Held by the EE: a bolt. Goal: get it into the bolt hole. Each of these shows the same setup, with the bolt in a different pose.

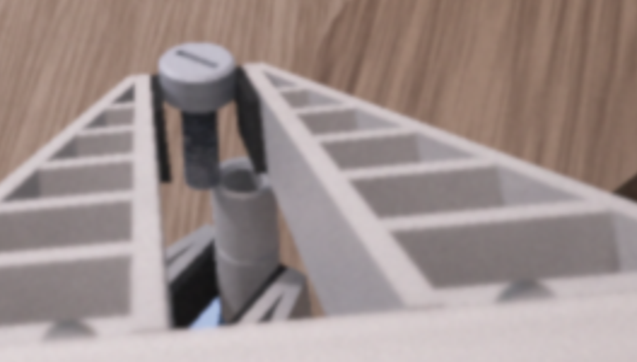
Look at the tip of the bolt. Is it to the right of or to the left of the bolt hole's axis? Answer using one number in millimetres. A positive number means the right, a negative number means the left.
-8.7
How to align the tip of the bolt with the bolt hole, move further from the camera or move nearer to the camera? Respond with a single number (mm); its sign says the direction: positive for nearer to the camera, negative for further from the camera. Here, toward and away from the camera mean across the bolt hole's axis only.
-4.4
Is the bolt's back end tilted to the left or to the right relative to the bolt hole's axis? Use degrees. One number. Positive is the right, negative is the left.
+2
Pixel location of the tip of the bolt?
(202, 180)

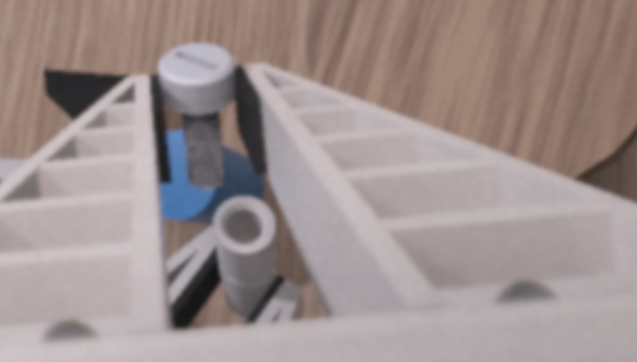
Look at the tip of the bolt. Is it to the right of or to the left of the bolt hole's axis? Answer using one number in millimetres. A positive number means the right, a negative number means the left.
-7.0
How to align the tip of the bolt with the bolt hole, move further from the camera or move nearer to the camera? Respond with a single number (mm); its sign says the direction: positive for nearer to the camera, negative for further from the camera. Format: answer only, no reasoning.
-2.1
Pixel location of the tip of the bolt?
(206, 178)

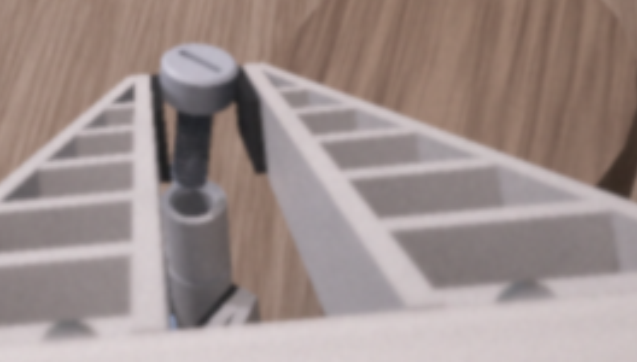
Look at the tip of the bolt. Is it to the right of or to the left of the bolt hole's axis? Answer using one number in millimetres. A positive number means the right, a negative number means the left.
-0.6
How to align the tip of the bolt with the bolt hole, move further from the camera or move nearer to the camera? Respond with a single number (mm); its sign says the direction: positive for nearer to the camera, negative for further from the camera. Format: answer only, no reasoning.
-1.6
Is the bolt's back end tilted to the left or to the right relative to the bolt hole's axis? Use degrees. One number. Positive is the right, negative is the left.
+9
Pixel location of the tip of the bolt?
(189, 179)
